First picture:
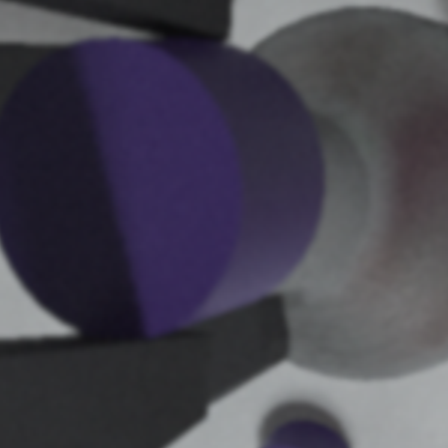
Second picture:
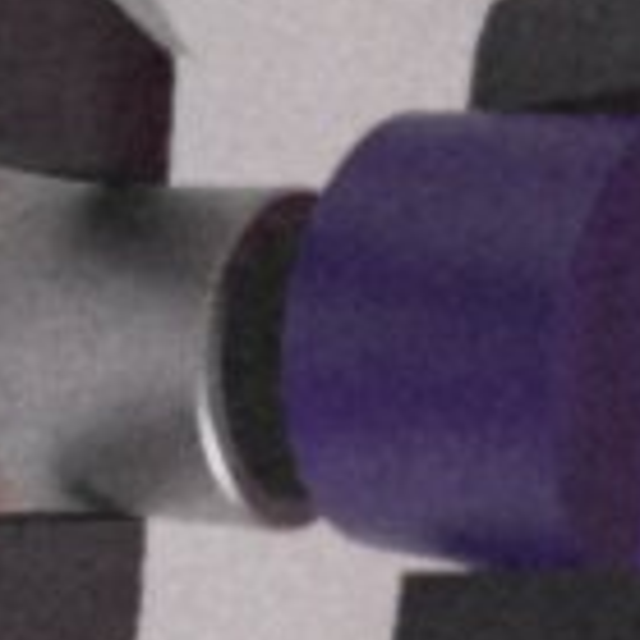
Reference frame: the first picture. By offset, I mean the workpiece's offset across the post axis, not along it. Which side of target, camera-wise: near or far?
Near.

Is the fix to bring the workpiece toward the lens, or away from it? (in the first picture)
Away from the lens, 2.4 mm.

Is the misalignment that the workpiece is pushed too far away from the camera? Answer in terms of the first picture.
No

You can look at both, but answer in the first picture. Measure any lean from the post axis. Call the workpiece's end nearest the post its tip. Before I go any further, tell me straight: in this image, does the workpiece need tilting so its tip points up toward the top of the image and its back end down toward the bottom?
No

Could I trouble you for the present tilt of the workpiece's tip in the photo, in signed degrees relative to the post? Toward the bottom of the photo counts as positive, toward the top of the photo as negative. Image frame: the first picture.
-4°

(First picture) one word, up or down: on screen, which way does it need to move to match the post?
down

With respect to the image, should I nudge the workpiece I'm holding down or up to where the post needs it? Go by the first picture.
down
